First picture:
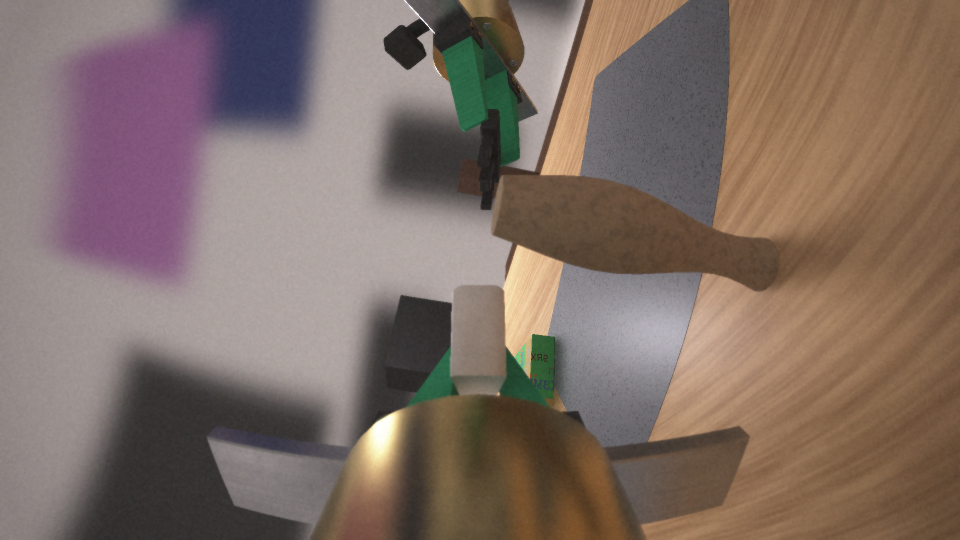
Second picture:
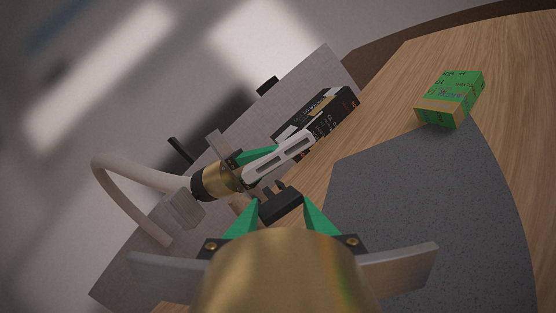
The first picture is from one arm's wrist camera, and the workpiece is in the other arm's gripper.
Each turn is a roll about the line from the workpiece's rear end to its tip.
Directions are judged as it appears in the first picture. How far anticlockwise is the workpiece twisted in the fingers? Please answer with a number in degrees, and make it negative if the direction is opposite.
-26.7

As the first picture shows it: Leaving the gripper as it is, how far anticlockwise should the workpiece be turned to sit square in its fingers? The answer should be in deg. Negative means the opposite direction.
26.7

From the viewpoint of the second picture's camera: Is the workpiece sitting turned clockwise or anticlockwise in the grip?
Anticlockwise

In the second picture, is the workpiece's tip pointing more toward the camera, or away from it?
Away
